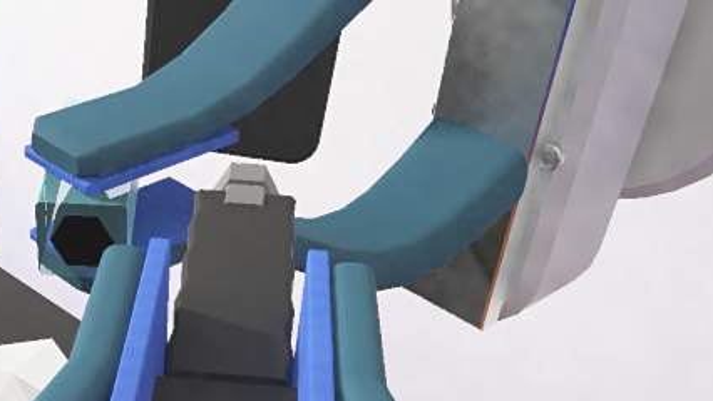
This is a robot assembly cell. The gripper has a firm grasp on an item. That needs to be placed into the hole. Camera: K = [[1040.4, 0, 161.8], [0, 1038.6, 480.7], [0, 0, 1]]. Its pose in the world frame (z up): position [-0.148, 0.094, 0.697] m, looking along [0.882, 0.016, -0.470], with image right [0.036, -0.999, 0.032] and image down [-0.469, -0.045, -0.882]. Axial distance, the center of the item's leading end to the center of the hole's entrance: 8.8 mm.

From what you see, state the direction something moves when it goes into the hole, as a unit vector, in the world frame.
[0.97, 0.00, 0.26]
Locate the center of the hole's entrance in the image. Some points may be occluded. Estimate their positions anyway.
(82, 241)
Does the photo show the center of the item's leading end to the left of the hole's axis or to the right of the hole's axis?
right
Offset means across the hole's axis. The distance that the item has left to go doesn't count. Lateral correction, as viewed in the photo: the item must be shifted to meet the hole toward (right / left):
Left
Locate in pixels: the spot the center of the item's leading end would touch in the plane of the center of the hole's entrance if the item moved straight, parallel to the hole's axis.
(245, 153)
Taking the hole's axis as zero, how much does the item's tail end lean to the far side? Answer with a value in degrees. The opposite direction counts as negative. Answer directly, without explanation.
-3
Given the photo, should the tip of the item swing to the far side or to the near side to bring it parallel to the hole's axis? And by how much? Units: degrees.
near side, 3 deg
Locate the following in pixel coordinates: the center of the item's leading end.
(246, 189)
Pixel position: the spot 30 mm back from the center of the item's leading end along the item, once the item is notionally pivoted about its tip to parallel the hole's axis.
(251, 351)
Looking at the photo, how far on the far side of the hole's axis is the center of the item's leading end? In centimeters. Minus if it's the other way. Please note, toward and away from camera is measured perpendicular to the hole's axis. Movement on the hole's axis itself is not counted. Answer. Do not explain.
-1.34
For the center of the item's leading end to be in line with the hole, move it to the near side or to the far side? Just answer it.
far side
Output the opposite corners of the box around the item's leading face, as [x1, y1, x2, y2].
[214, 161, 277, 217]
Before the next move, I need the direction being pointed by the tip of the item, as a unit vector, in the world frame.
[0.98, -0.06, 0.20]
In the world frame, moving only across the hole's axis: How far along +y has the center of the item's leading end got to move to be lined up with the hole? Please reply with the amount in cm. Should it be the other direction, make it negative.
+1.92
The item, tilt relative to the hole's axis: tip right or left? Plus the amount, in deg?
right, 4 deg
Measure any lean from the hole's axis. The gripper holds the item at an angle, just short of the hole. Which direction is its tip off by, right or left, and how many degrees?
Right, 4 degrees
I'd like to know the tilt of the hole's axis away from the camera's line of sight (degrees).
31 deg
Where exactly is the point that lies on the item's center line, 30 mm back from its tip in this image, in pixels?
(231, 332)
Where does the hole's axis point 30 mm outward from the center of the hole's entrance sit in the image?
(52, 390)
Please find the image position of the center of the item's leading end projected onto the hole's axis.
(74, 279)
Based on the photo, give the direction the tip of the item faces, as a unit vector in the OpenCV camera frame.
[0.10, -0.63, 0.77]
